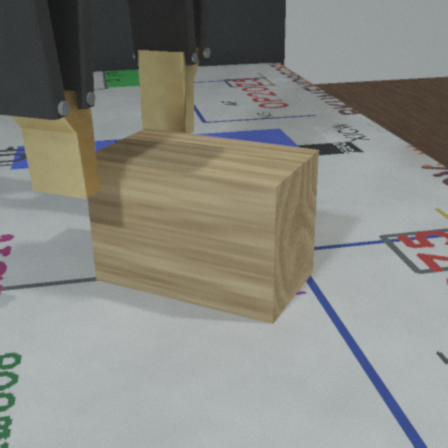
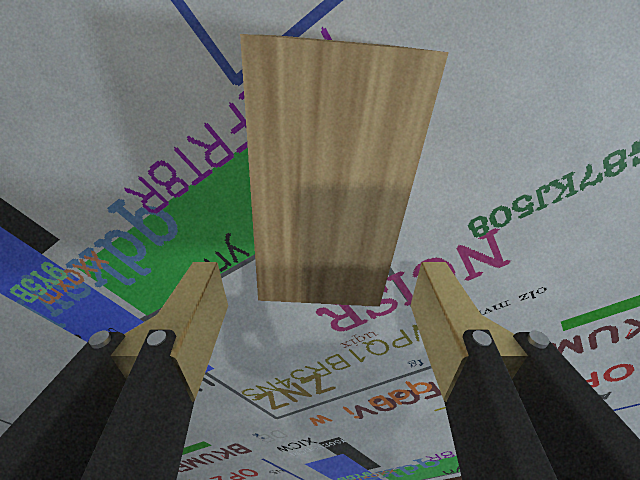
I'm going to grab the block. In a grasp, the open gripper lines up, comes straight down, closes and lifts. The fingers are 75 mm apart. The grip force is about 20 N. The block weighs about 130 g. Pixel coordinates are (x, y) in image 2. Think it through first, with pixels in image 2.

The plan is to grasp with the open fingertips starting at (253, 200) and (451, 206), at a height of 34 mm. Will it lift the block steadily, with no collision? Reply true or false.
Way in: clear.
The fingers overlap it by 21 mm from their tips.
Width at the pads: 46 mm
Once gripped, the pads press on it head-on.
Weight: about 130 g
Center of mass: (327, 172), 9 mm horizontally from the middle of where it's gripped
The pads can hold that.
Answer: true
